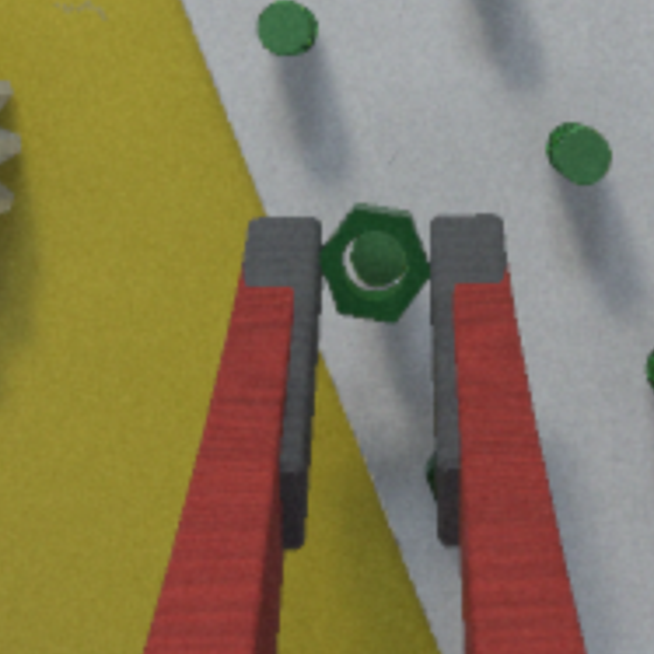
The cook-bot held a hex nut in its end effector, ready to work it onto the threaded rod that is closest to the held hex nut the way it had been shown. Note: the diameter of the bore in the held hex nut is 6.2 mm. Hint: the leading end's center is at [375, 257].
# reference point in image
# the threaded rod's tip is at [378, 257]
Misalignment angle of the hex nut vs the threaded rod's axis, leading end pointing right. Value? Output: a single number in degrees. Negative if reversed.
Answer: 0
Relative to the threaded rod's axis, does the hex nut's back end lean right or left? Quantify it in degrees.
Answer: 0°
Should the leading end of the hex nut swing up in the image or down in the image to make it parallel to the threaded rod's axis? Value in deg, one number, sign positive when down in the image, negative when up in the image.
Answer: +2
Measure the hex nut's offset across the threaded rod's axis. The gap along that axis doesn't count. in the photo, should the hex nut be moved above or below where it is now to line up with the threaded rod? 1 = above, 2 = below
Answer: 2
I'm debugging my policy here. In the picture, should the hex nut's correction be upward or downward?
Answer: Downward
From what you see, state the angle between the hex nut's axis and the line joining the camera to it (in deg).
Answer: 9°
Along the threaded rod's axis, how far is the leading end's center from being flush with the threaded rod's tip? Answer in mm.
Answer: Unclear from nearly end-on: about 0 to 13 mm. A side view would help.
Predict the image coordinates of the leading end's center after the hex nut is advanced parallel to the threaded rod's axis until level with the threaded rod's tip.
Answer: [377, 248]
